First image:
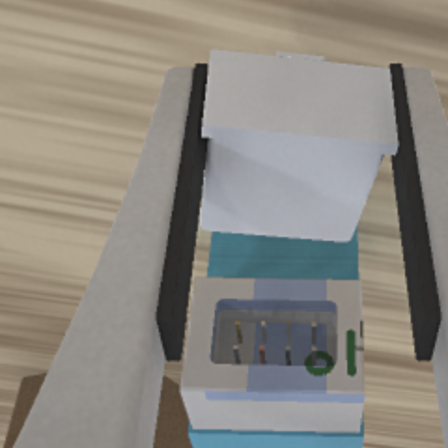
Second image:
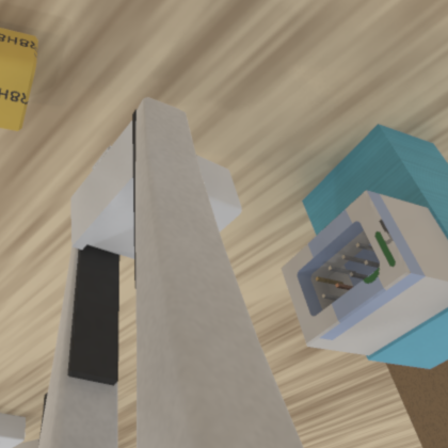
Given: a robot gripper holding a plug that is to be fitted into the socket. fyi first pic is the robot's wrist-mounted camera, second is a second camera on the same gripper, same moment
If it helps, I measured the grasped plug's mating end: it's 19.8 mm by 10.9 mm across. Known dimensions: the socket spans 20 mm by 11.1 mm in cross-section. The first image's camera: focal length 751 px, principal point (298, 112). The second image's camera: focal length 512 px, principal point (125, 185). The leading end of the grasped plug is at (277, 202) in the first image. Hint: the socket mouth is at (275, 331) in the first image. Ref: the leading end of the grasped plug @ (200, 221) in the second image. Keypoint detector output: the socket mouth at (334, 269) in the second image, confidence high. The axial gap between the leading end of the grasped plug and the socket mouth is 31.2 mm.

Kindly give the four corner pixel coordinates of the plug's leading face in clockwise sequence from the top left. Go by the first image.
(205, 162), (348, 175), (352, 243), (198, 231)
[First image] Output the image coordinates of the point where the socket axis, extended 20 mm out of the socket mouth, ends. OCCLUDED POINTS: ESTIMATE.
(270, 268)
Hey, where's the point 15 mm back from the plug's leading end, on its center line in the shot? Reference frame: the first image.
(293, 131)
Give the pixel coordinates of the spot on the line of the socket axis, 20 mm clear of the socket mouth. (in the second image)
(252, 252)
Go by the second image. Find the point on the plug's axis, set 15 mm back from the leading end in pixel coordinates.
(133, 196)
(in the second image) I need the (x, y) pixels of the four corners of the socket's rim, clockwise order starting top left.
(295, 273), (358, 218), (381, 265), (312, 318)
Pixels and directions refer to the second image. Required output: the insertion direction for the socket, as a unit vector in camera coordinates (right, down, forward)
[0.91, 0.22, 0.34]
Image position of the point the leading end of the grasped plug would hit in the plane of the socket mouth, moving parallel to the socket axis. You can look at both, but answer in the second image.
(332, 251)
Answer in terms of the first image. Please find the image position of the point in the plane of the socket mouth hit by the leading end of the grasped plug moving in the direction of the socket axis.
(283, 310)
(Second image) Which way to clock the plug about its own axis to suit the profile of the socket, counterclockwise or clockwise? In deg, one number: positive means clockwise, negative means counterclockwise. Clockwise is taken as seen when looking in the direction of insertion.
+1
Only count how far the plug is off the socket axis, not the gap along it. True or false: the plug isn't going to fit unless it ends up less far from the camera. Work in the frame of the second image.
True
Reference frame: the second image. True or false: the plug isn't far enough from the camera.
False
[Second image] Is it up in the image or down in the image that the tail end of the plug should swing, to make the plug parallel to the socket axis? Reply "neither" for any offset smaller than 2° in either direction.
down
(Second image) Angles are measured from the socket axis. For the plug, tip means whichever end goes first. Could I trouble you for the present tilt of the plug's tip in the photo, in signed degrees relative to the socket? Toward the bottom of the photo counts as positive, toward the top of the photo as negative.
+6°
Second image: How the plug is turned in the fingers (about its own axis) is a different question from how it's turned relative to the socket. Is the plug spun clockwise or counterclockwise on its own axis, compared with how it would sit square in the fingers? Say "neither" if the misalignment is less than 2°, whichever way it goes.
neither
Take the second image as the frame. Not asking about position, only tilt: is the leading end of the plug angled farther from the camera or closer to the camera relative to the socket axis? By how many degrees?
7° farther
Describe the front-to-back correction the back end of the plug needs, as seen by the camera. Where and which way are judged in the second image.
Leaning away from the camera
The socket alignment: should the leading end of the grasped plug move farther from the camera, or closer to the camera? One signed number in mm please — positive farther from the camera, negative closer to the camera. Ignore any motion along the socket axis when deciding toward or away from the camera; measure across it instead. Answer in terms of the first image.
-3
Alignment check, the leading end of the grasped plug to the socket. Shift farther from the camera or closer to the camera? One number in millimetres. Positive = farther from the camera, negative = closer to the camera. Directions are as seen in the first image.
-3
